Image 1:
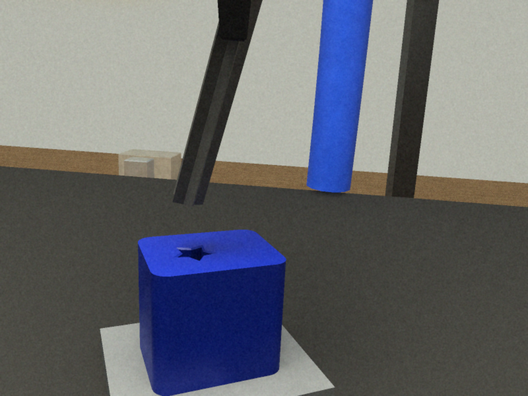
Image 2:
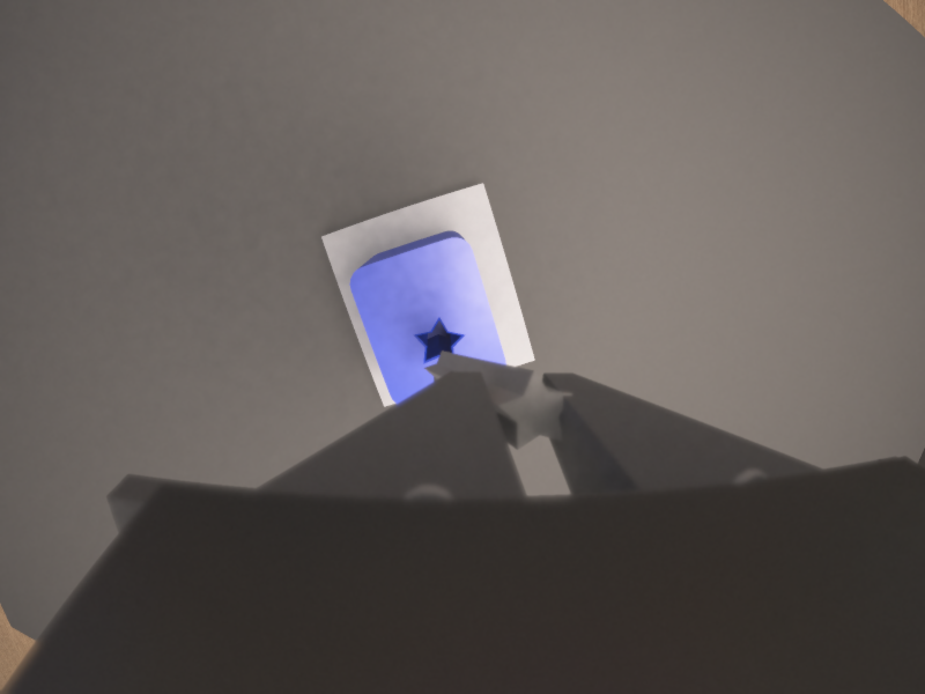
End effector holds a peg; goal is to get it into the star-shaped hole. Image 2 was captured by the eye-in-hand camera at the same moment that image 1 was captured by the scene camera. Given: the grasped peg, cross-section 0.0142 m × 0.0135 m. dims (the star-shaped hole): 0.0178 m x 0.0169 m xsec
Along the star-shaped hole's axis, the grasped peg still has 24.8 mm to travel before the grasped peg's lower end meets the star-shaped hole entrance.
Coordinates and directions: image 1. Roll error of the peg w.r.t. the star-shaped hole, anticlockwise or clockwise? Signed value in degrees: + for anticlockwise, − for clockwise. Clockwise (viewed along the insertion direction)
5
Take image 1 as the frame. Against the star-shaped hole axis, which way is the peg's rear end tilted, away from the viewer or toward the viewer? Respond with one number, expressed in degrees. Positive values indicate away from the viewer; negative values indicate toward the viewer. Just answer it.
-11
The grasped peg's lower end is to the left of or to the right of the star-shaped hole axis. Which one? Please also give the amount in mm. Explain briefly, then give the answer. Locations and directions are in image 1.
Tip at (186, 200), star-shaped hole at (193, 252)
Gap along the axis ≈ 24.8 mm
Pushed straight in, it lands at (186, 253)
Its miss has a component of 8.0 px to the left
Scale that way ≈ 2.21 px/mm
Offset = 8.0 / 2.21 = 3.6 mm
So: left, 3.6 mm
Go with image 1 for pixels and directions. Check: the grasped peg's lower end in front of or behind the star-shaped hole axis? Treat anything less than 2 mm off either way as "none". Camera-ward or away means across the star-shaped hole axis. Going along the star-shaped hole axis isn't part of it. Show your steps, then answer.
Image 1: tip at (186, 200), star-shaped hole at (193, 252)
Image 2: tip at (444, 371), star-shaped hole at (439, 343)
Let g be the gap along the axis, d the offset away from image 1's camera, and s the offset to the right in image 1
s ≈ -3.6 mm
In image 1 it looks 22.7 mm out along the axis: 0.93 g + 0.36 d = 22.7
In image 2 it looks 1.4 mm across the axis (right is positive): -1.0 d - 0.04 s = 1.4
Solving: g = 24.9 mm, d = -1.3 mm
So: none
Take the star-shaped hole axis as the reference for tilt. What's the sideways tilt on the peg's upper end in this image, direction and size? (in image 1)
Right, 14°
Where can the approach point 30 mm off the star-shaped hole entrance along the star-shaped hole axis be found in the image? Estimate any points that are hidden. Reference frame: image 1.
(194, 188)
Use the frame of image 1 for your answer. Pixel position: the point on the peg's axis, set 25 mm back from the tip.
(200, 149)
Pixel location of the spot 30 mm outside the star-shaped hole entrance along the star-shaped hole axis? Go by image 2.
(440, 367)
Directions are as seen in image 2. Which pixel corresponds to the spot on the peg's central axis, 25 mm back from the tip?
(459, 378)
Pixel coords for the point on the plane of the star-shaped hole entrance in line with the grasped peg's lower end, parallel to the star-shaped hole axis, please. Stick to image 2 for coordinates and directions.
(443, 351)
